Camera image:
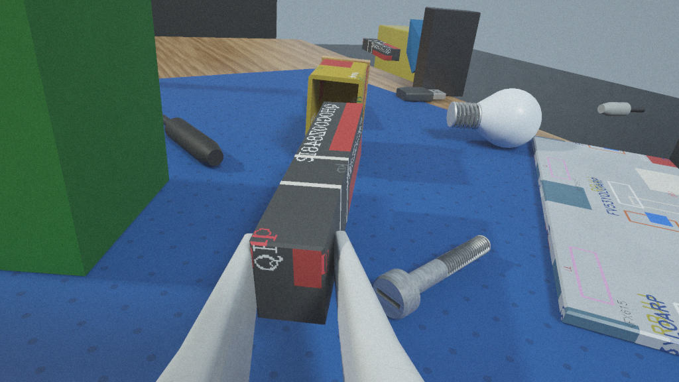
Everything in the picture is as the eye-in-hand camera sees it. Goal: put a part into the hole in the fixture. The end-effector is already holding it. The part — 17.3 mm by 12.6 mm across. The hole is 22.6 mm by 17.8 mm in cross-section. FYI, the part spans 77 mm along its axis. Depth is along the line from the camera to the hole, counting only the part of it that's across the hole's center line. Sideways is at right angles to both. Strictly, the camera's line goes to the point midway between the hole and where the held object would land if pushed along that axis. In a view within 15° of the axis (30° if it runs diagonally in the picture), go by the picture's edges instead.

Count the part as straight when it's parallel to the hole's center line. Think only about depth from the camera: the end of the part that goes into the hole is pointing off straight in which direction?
Toward the camera
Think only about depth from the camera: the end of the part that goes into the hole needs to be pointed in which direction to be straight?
Away from the camera
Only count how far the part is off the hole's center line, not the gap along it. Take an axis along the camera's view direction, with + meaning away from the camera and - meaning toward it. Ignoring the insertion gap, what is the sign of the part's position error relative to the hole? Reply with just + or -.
-
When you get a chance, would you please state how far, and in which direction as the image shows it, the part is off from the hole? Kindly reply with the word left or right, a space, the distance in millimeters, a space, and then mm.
right 6 mm
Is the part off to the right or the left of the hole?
It's off to the right.
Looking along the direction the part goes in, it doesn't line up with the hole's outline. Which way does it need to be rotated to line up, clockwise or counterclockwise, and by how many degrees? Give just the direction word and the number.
clockwise 4
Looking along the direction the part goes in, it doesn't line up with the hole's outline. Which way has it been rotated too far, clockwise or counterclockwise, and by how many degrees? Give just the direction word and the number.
counterclockwise 4
